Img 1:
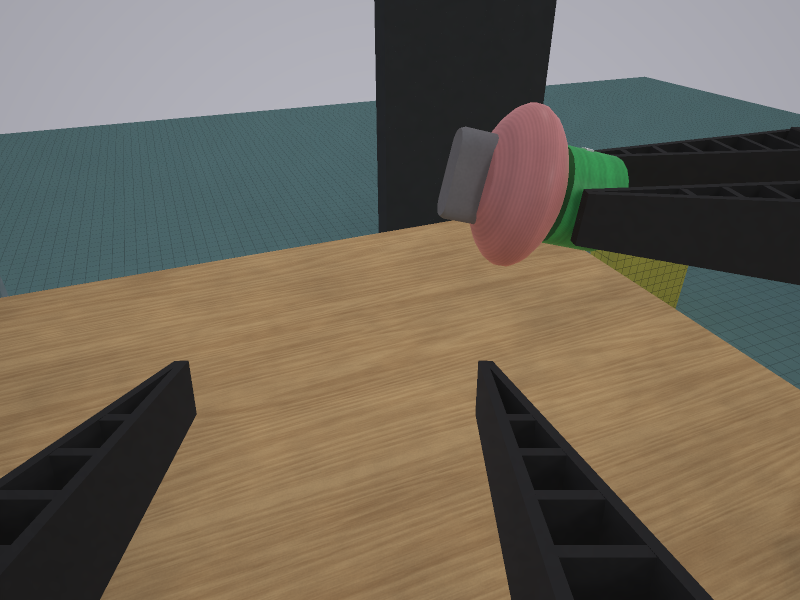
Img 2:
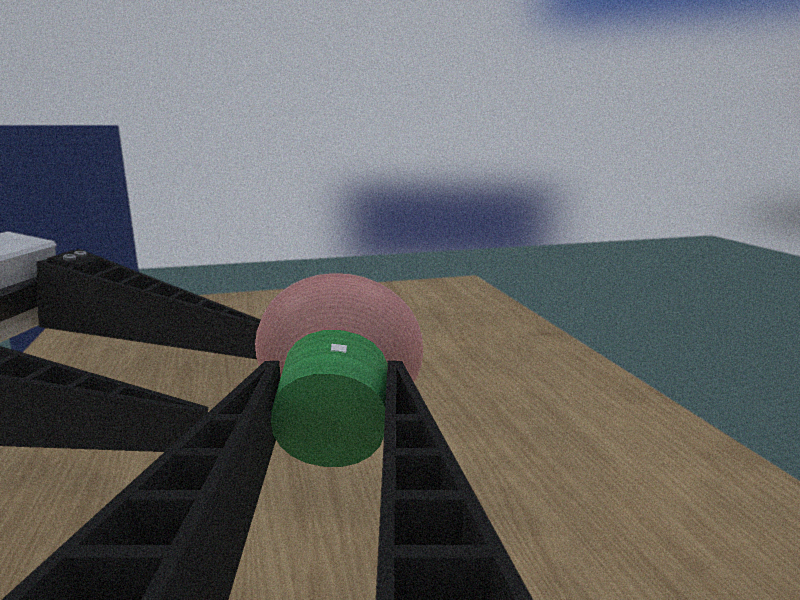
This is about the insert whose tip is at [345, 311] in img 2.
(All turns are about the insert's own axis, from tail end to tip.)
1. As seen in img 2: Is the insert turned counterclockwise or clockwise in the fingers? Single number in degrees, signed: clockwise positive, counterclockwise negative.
9
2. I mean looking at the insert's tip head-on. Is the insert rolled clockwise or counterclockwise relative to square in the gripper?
Counterclockwise
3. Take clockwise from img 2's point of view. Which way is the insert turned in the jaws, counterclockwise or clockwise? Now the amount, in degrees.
9° clockwise
